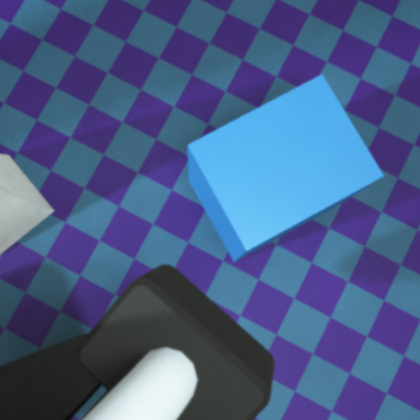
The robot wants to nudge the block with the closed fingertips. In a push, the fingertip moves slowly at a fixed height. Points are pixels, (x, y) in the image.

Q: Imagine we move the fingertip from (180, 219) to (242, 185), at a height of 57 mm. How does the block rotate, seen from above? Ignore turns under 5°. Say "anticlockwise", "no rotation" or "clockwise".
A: no rotation
